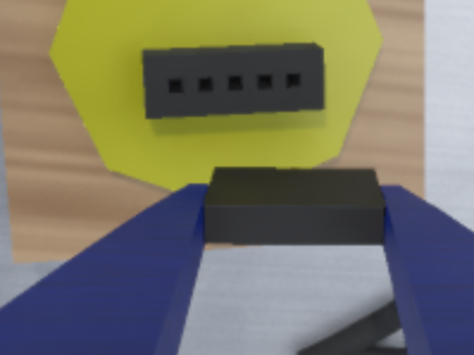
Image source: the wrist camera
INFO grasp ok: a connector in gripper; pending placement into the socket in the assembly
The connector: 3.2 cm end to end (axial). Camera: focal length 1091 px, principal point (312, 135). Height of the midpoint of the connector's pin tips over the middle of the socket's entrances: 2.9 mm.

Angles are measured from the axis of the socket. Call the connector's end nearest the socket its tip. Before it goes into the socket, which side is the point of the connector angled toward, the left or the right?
It's angled toward the right.

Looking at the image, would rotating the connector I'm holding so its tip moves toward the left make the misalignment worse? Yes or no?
No

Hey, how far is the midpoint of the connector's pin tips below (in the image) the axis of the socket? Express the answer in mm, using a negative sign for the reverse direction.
+15.2

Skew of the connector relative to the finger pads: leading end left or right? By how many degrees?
0.0°

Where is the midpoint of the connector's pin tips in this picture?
(294, 171)

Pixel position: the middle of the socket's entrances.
(235, 83)

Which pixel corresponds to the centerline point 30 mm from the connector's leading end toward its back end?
(294, 222)

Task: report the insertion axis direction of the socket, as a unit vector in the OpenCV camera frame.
[-0.17, -0.20, 0.97]

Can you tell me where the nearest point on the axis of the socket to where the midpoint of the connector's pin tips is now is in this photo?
(237, 86)

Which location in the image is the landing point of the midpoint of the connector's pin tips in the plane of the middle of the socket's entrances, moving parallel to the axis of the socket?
(292, 167)

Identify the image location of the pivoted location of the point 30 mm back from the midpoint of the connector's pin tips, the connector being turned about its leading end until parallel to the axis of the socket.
(325, 217)
